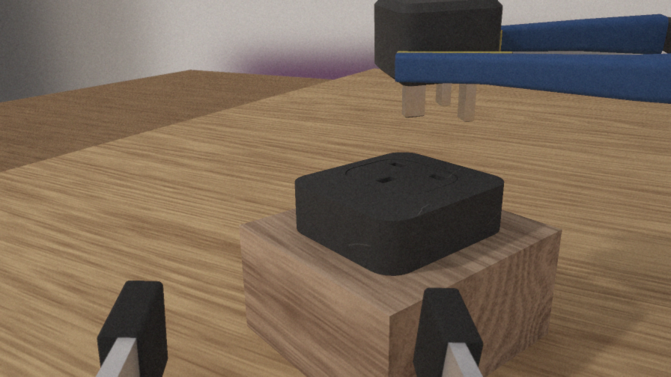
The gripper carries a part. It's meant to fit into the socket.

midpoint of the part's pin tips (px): (431, 114)
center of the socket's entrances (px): (400, 175)
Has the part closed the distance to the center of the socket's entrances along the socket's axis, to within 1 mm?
no
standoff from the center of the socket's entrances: 23 mm
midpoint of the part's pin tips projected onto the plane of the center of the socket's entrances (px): (428, 169)
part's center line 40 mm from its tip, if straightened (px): (435, 7)
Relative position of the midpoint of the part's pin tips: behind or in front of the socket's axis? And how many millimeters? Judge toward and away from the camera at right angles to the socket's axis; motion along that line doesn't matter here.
behind, 9 mm
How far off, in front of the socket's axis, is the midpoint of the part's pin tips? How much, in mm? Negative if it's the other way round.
-9
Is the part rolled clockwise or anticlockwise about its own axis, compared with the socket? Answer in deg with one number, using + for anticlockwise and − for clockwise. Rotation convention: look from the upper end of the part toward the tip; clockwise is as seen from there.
-26.6
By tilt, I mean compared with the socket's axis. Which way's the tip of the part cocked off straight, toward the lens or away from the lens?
Away
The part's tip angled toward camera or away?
away
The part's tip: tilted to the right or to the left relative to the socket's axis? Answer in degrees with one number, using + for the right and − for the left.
0.4
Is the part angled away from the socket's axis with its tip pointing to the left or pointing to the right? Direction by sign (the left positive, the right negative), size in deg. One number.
-0.4
